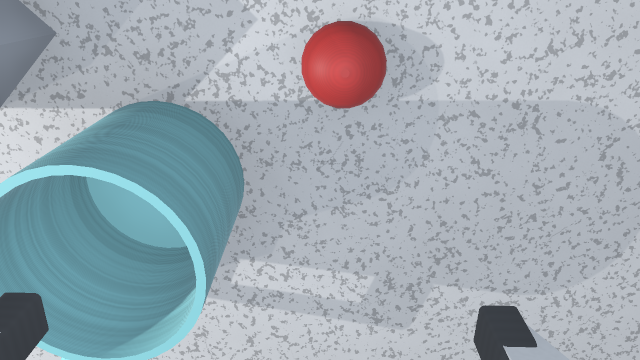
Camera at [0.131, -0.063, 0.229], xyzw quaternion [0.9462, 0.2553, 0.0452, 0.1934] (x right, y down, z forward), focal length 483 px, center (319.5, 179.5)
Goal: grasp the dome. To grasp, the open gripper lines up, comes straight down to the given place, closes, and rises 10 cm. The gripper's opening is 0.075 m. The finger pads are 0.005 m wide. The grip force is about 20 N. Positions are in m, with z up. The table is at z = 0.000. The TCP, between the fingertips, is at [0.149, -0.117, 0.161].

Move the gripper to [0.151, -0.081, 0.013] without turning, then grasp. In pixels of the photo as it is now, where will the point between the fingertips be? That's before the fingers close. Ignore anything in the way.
[346, 39]

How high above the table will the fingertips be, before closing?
0.013 m

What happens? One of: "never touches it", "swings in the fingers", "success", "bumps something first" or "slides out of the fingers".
slides out of the fingers

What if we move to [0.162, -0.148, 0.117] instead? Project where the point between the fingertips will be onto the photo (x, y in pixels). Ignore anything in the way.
[268, 312]

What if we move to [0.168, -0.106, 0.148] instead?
[377, 277]
